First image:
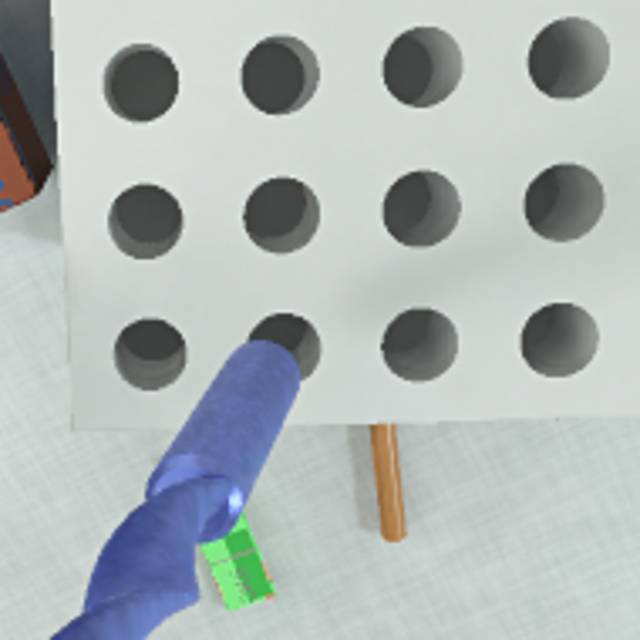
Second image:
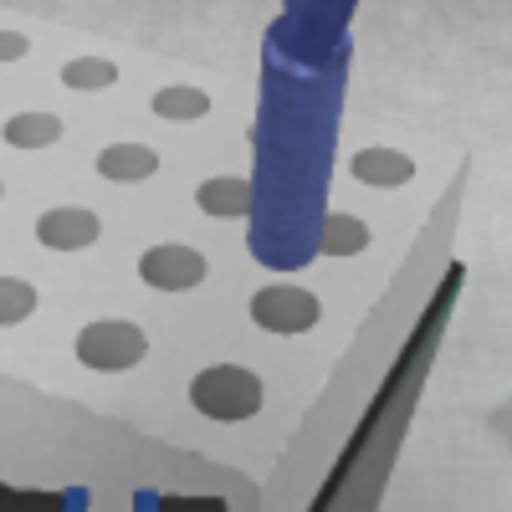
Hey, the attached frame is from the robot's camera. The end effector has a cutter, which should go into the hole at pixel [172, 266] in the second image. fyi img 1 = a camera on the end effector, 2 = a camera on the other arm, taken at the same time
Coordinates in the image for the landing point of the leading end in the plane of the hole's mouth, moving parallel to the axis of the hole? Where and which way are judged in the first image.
[256, 354]
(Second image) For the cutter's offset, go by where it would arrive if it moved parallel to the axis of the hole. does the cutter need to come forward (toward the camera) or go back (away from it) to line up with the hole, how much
back, 13 mm
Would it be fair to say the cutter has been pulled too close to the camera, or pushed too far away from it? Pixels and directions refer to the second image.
pulled
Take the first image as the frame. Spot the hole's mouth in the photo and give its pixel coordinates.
[281, 215]
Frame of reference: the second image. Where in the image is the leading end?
[283, 244]
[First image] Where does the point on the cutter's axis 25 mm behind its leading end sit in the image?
[230, 433]
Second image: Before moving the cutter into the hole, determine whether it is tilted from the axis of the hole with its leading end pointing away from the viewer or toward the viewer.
away
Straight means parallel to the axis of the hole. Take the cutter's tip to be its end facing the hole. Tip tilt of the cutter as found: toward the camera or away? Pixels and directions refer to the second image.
As found, the tip is tilted 15° away from the camera.
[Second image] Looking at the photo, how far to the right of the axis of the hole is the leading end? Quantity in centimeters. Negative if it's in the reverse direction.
+1.8
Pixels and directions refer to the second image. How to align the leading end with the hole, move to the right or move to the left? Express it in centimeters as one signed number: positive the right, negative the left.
-1.8
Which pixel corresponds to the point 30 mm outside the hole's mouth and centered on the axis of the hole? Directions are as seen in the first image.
[296, 232]
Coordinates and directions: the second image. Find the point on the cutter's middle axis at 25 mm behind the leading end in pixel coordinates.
[294, 148]
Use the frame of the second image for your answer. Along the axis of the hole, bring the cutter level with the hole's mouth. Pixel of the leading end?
[276, 325]
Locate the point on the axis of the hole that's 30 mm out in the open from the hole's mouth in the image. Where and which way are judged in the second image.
[173, 129]
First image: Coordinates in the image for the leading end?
[262, 375]
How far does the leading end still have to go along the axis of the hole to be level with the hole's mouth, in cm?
1.8 cm
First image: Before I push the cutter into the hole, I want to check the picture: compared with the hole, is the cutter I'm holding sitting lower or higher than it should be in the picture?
lower
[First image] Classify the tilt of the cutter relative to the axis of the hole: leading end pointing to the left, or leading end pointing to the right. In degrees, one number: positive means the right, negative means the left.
+13
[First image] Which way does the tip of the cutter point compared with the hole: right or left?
Right
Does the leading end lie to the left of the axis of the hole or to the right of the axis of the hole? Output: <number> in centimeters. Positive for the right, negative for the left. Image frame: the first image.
-0.3
